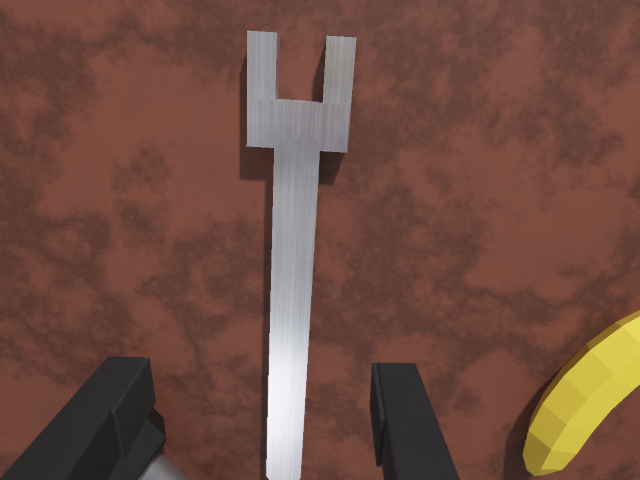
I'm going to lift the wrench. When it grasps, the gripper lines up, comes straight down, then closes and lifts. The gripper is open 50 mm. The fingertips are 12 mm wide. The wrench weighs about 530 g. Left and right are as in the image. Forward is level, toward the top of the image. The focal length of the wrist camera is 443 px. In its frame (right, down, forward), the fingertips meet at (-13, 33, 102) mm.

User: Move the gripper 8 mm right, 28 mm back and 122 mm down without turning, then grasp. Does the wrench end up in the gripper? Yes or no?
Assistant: Yes
